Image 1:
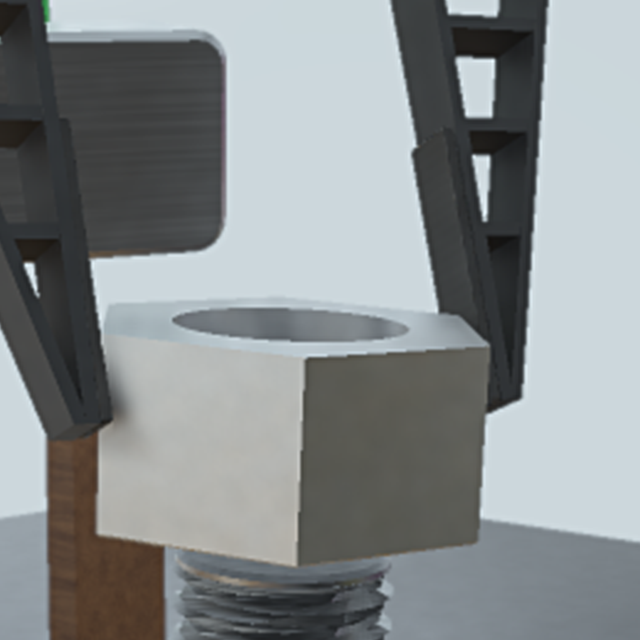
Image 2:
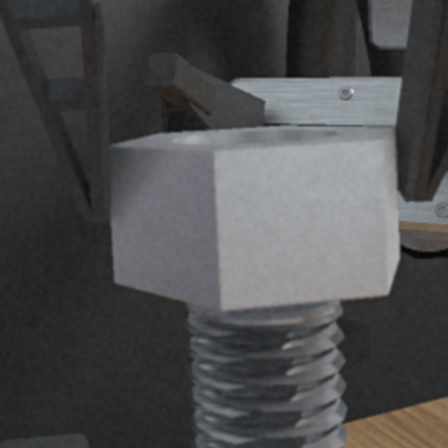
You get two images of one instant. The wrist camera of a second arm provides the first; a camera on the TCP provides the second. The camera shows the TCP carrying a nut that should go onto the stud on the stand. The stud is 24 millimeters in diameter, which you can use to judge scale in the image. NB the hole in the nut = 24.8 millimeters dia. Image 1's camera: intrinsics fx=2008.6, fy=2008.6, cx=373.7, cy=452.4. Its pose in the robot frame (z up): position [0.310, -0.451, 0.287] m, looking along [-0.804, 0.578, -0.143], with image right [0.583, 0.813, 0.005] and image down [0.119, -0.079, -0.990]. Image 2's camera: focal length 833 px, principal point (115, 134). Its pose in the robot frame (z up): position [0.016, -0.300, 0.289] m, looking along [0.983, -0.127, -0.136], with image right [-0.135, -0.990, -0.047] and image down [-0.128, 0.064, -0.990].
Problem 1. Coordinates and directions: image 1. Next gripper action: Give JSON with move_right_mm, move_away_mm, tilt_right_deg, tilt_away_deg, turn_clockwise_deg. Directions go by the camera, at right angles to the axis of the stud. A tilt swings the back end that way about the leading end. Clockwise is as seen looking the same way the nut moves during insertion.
{"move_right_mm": 0.2, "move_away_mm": -0.3, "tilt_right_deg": 0, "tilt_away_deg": 0, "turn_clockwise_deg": 0}

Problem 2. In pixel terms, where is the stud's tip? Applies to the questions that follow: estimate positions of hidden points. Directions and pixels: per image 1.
(283, 548)

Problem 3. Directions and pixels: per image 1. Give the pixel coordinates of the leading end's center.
(283, 514)

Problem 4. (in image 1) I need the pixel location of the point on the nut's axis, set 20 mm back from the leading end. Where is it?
(291, 327)

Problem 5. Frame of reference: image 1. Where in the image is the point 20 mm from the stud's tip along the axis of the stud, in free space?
(291, 362)

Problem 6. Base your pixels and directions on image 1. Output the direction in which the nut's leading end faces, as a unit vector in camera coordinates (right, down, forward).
[-0.05, 0.98, 0.20]

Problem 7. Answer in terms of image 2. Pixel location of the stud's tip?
(261, 294)

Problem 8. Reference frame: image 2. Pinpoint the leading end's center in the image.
(260, 271)

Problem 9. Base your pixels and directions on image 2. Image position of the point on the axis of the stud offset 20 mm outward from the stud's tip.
(255, 163)

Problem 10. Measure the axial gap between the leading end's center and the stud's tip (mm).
3.6 mm

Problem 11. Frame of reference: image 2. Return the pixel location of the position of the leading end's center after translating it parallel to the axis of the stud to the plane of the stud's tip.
(261, 294)

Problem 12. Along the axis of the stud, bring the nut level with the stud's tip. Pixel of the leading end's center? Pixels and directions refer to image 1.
(282, 547)
